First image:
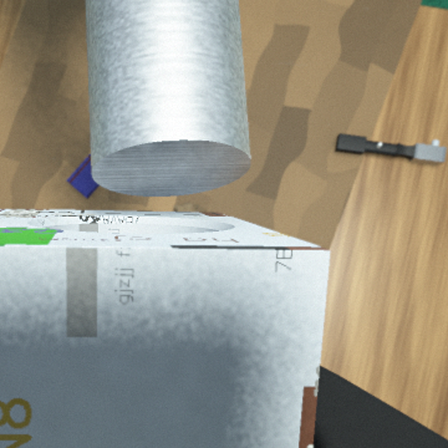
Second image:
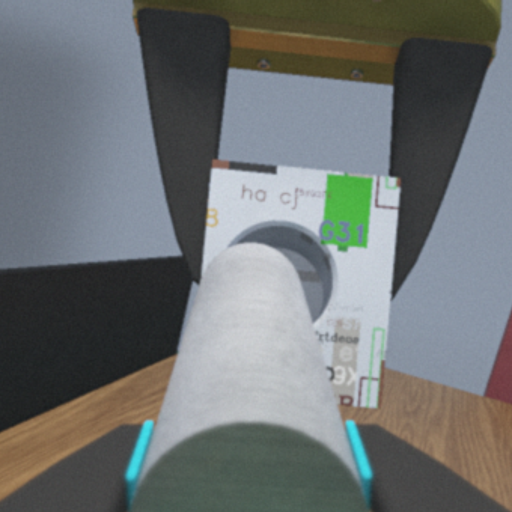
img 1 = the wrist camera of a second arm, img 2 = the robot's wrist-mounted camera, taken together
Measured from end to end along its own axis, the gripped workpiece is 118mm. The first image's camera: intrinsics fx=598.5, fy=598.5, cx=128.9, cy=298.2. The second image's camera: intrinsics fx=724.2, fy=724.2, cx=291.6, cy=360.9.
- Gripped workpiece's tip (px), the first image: (170, 171)
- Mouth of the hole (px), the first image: (131, 223)
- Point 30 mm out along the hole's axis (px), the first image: (134, 30)
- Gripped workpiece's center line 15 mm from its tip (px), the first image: (166, 90)
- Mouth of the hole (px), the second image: (277, 280)
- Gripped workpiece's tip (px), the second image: (250, 294)
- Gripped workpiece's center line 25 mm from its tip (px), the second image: (250, 318)
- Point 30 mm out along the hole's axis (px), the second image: (280, 262)
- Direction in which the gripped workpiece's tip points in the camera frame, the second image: [-0.05, -0.32, 0.95]
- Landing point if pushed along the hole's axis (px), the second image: (251, 297)
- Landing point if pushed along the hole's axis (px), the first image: (169, 221)
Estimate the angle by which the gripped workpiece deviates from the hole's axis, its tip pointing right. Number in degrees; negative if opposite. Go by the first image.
4
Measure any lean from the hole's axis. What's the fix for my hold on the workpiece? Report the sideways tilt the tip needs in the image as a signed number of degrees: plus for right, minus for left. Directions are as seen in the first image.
-4°
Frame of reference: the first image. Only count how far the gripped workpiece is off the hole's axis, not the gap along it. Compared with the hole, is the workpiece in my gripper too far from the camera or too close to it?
It's too far from the camera.
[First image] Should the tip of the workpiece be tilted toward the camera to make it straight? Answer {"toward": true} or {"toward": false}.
{"toward": false}
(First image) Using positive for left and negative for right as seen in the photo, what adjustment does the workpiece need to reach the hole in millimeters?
+6.5 mm
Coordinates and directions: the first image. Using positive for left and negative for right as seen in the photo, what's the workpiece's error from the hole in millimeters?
-6.5 mm
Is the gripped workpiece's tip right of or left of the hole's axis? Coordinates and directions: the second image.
Left
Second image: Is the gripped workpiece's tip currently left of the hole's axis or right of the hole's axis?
Left
